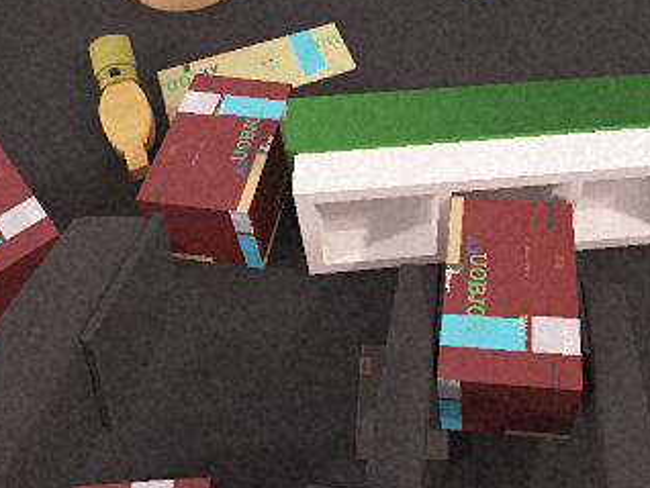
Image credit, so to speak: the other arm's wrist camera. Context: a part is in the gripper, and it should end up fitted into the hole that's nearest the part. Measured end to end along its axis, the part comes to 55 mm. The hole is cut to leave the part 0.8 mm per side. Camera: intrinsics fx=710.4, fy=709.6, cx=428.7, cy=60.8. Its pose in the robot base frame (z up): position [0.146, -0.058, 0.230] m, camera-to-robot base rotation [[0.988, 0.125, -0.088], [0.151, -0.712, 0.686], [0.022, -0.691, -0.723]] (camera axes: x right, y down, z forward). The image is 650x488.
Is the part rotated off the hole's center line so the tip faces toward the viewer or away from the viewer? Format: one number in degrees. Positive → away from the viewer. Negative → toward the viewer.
4
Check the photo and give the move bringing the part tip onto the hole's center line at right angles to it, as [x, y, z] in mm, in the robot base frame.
[-0.3, -0.1, -0.2]
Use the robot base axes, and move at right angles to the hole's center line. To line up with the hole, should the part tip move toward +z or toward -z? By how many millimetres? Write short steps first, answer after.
Move to the right ≈ -0.4 mm, along [0.94, 0.25, 0.21]
Move away from the viewer ≈ 0.2 mm, along [0.20, 0.05, -0.98]
z: -0.4 × 0.21 + 0.2 × -0.98 = -0.3 mm
Answer: -z, 0.3 mm
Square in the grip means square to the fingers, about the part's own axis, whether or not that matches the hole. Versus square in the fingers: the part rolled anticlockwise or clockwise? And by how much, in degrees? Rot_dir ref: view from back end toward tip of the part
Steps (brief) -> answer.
Across its tip, its midline runs from (453, 228) to (566, 235)
Square in the fingers, that would run from (453, 226) to (566, 237)
So it's rolled about 4° anticlockwise
Answer: Anticlockwise, 4°
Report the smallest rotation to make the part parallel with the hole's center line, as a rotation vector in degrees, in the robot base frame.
[1, 0, 12]
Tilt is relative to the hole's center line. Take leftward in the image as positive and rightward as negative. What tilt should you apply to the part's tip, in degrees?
11°
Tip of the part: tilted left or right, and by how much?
Right by 11°
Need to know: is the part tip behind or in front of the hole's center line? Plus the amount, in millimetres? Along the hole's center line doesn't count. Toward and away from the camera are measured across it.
In front, 0.2 mm
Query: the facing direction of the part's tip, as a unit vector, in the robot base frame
[-0.06, 1.00, -0.02]
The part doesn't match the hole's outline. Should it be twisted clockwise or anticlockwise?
clockwise
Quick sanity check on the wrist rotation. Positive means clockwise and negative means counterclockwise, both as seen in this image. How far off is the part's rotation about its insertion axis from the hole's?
-4°
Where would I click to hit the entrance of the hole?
(506, 219)
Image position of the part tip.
(509, 231)
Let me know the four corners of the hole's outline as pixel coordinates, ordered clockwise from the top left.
(451, 192), (572, 182), (554, 243), (446, 253)
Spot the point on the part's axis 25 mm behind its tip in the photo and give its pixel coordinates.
(508, 305)
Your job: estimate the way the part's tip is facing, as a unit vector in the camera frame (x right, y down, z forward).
[0.09, -0.70, 0.70]
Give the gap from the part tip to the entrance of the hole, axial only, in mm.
4.7 mm
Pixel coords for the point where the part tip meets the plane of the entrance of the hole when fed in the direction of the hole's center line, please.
(507, 219)
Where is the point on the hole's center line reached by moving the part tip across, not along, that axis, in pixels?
(508, 232)
